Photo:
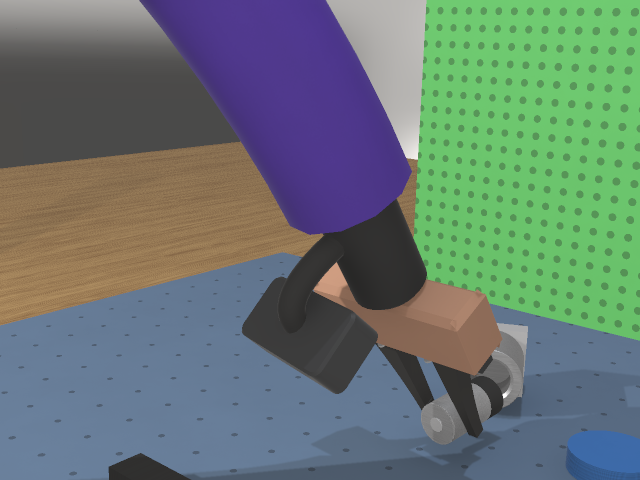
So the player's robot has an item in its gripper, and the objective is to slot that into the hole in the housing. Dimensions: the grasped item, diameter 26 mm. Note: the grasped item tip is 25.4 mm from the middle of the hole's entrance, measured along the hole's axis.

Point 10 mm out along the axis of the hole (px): [488, 385]
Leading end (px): [486, 395]
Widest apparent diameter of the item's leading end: 42 px
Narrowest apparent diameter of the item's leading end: 30 px

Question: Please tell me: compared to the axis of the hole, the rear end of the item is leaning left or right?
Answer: Left

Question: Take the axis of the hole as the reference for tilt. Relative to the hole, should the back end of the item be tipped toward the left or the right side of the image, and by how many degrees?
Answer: Toward the right side, 31 degrees
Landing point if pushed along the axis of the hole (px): [489, 380]
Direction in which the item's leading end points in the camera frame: [0.72, -0.23, 0.66]
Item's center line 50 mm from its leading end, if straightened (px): [480, 429]

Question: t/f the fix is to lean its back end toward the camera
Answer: true

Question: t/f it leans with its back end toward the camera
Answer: false
